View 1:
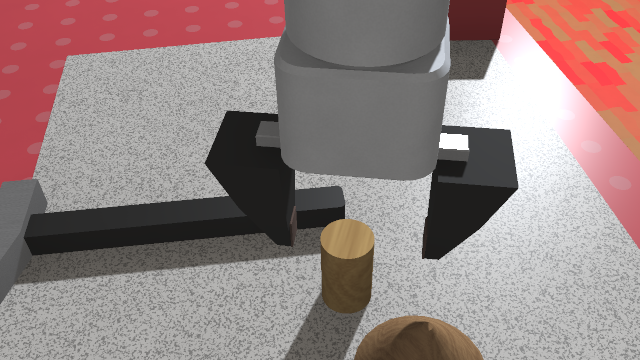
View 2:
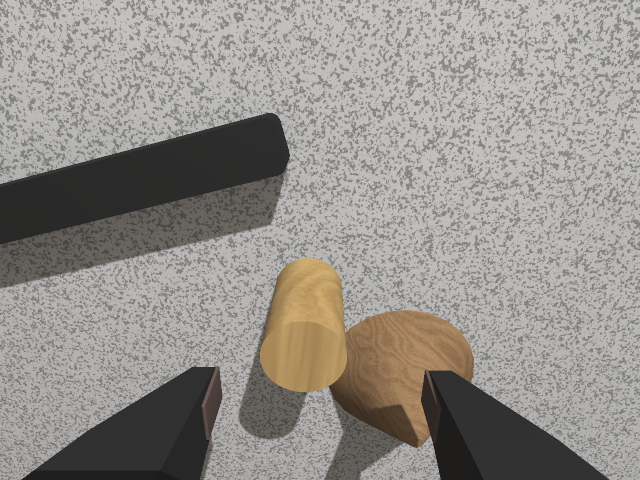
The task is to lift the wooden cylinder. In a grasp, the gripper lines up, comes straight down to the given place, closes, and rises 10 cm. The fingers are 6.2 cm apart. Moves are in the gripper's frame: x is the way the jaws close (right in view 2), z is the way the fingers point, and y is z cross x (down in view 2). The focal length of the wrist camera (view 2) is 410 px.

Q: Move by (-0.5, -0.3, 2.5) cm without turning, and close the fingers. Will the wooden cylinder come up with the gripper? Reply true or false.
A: true

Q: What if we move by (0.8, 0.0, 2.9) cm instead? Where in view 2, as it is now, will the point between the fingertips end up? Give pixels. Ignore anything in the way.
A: (344, 328)

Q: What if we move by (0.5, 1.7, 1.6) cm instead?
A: (335, 388)

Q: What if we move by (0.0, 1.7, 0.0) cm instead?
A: (321, 425)

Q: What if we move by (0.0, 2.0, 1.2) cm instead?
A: (320, 404)

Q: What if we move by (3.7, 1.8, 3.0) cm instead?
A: (415, 366)

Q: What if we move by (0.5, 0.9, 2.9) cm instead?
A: (334, 347)
